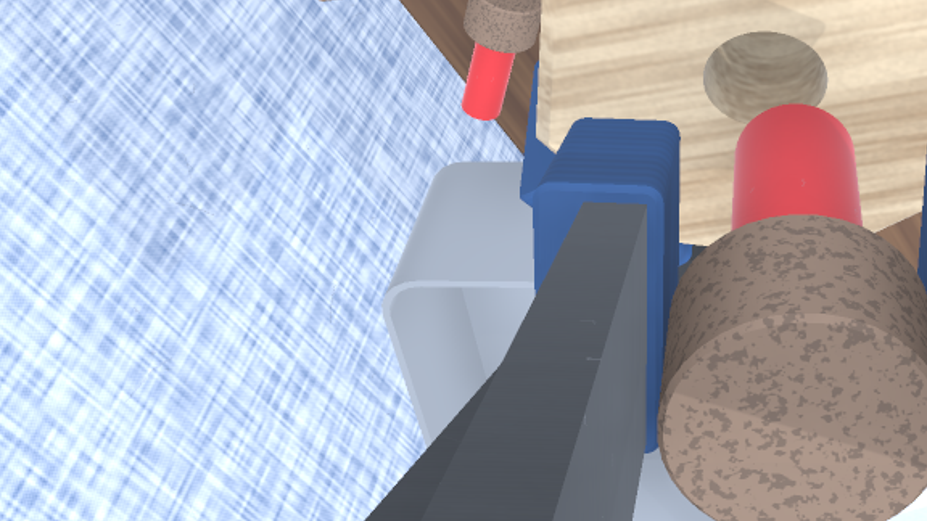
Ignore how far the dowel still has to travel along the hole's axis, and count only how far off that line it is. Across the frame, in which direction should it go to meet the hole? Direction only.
left
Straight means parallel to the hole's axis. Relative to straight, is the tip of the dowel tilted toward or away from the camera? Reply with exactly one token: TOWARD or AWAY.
AWAY
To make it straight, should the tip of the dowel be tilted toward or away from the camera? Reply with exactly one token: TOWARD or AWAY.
TOWARD
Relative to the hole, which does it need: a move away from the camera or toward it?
toward
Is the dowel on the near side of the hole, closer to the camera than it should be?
No
